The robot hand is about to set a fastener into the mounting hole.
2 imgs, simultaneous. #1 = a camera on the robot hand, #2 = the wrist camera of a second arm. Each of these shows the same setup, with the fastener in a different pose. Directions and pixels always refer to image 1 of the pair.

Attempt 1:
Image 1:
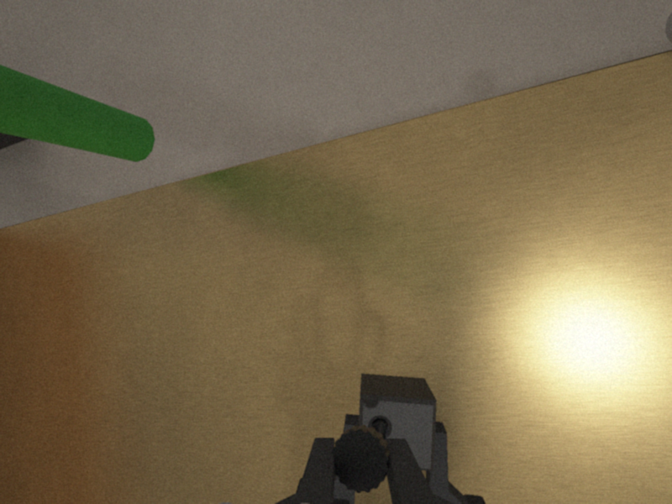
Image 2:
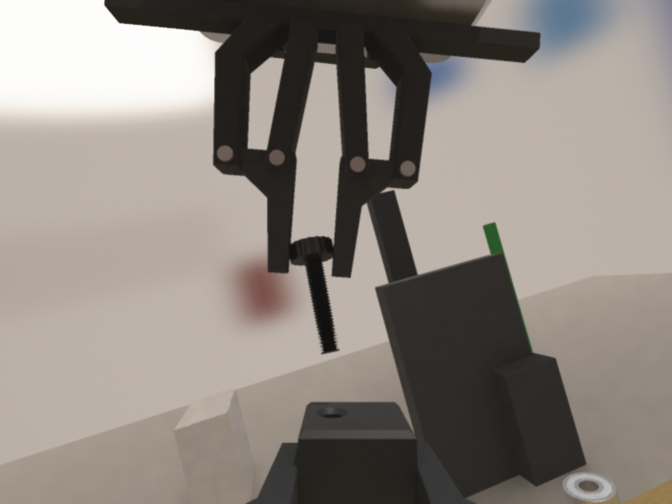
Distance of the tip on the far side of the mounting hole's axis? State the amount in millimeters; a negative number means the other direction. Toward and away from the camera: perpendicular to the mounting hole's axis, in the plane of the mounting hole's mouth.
-5.4
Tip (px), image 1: (380, 430)

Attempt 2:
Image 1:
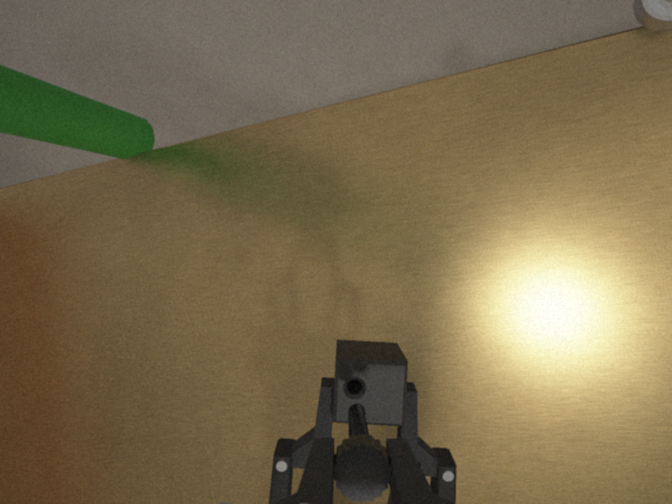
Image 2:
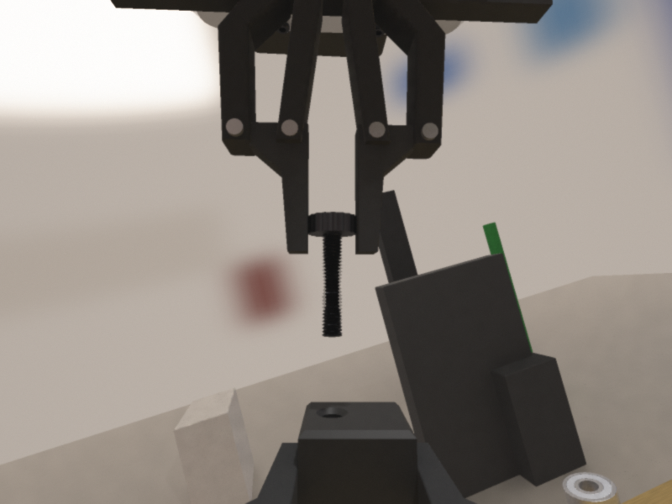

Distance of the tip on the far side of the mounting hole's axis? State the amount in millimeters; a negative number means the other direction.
0.0
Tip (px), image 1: (356, 411)

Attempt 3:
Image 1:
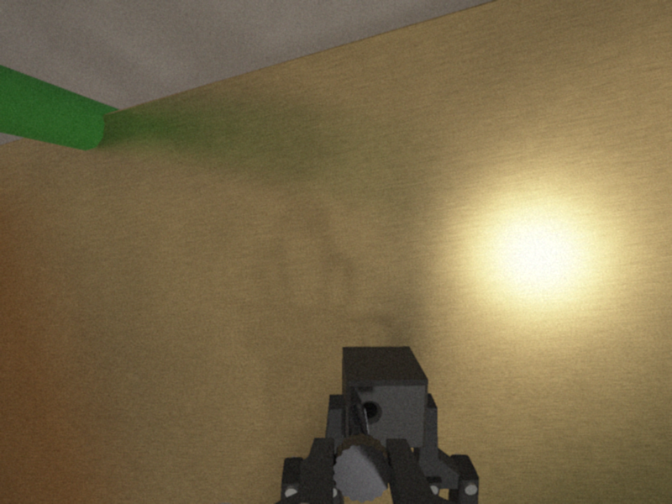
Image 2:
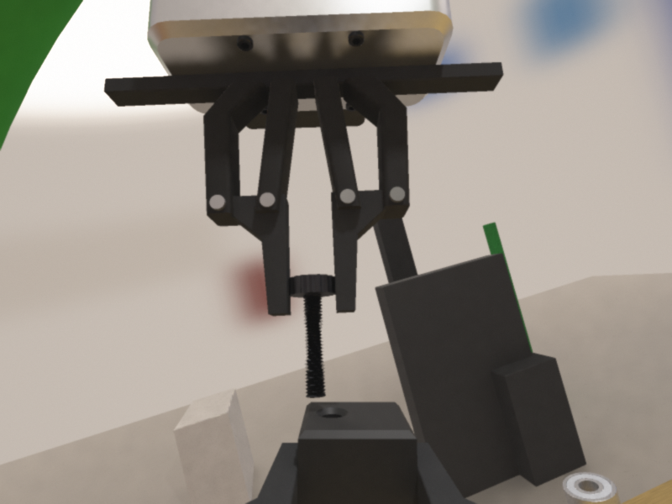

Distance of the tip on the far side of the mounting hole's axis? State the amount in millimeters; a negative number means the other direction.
-3.5
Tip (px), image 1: (356, 411)

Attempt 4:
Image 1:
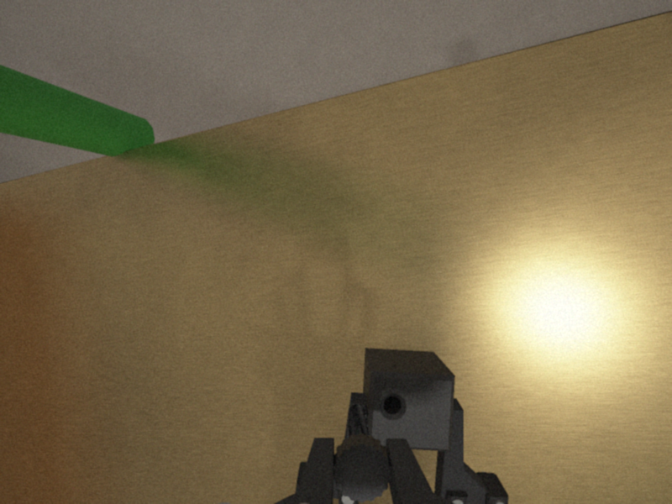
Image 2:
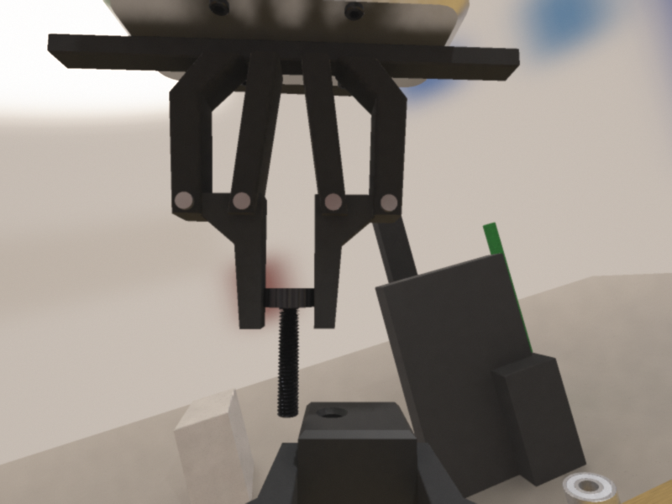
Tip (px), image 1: (356, 411)
